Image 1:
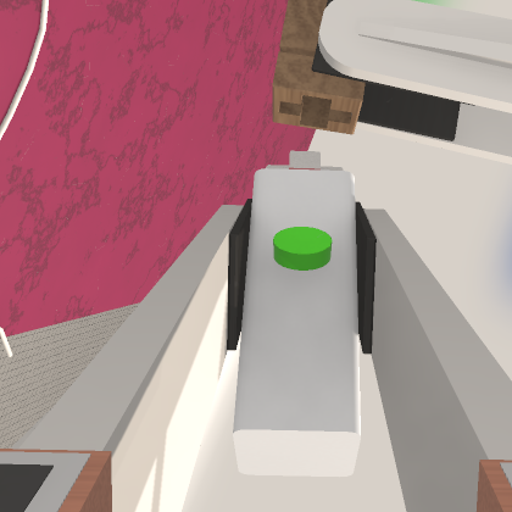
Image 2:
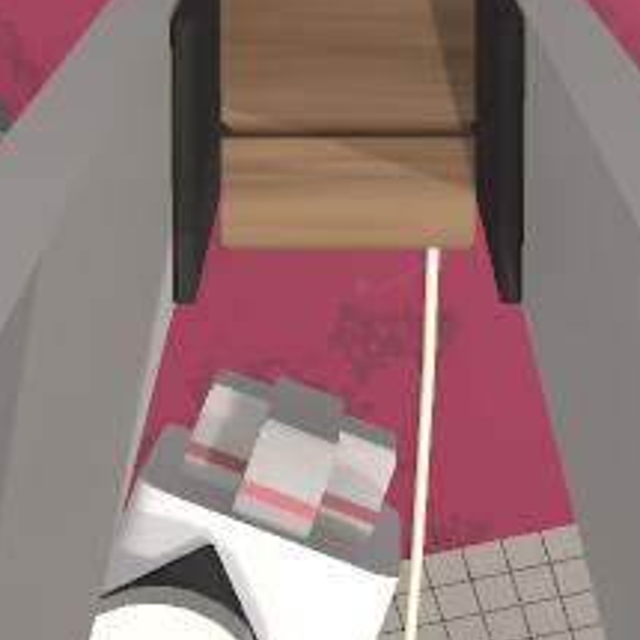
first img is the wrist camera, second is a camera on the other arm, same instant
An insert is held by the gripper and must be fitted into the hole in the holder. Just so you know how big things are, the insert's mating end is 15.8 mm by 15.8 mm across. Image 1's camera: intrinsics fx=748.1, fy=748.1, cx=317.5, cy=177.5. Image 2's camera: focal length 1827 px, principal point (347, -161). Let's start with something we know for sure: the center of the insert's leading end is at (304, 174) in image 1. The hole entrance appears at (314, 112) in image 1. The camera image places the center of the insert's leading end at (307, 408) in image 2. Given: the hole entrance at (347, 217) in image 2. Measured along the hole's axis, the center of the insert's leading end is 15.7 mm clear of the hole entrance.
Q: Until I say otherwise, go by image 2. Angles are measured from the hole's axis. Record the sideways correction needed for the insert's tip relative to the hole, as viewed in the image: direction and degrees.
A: Left, 20°
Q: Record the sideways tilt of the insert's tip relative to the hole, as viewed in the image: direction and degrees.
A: Right, 20°
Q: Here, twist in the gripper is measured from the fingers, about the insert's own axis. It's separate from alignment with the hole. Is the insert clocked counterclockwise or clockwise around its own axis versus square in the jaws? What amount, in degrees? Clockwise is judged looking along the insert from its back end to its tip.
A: 0°
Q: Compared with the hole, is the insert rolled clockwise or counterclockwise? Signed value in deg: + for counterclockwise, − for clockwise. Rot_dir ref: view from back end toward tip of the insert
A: +3
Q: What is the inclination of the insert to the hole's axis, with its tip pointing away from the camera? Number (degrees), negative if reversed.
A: +6
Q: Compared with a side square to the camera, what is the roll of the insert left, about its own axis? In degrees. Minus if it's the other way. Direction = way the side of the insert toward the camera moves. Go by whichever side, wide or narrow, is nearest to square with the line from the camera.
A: -2
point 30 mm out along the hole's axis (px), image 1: (293, 244)
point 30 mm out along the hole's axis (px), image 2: (347, 582)
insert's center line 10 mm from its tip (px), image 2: (264, 527)
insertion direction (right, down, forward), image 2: [0.00, -1.00, -0.05]
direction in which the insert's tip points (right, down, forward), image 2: [0.35, -0.94, 0.06]
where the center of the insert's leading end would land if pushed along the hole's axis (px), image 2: (307, 217)
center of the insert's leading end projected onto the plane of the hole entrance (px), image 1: (315, 106)
